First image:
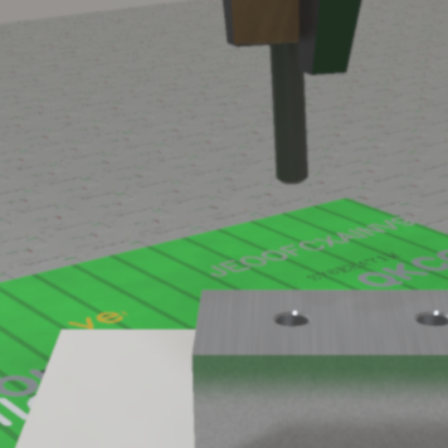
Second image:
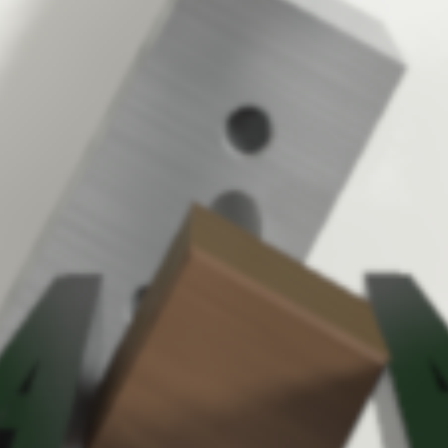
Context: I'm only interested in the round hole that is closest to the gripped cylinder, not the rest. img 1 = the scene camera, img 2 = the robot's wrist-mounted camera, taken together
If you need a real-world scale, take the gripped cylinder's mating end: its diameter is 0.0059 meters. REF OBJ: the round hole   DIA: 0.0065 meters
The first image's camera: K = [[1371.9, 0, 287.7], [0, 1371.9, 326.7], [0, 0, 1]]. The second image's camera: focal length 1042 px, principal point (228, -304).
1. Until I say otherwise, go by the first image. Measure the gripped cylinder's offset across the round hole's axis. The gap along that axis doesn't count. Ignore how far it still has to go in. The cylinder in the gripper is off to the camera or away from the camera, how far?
To the camera, 2 mm.

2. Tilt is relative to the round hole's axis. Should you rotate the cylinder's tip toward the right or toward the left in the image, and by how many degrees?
Toward the left, 2°

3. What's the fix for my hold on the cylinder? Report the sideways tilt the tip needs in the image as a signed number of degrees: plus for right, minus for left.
-2°

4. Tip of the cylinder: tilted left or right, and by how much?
Right by 2°
